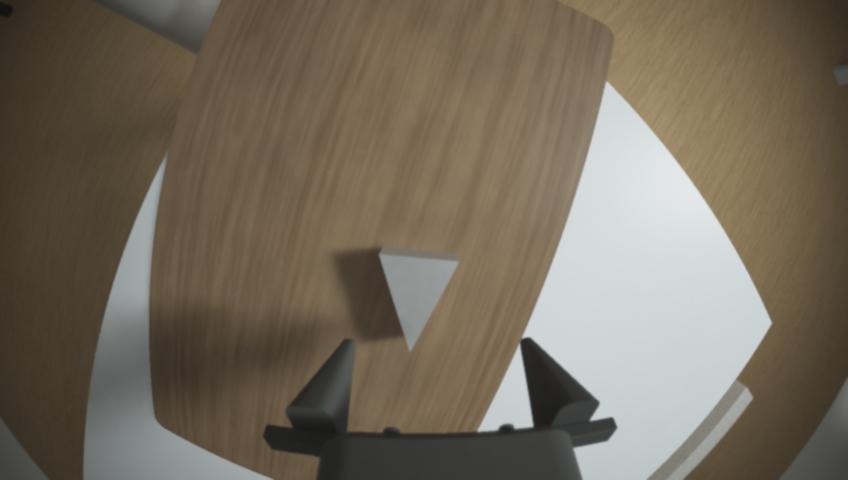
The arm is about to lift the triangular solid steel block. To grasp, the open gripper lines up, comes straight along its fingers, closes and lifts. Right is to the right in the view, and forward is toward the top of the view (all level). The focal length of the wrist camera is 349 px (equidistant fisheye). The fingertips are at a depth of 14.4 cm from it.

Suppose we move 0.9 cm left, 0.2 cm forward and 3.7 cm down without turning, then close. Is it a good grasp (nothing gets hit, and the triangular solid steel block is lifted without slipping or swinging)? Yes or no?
No

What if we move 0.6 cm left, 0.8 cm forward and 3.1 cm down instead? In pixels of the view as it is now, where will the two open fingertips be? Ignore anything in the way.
(353, 302) and (494, 302)

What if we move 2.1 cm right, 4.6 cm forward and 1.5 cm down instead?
(403, 230) and (560, 232)

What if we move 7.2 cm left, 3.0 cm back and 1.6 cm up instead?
(210, 402) and (355, 421)

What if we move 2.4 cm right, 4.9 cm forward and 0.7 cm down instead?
(410, 226) and (574, 228)

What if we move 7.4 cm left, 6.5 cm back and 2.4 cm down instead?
(252, 413) and (367, 425)

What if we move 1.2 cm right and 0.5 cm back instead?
(384, 353) and (545, 349)

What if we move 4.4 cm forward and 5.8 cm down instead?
(369, 224) and (496, 225)
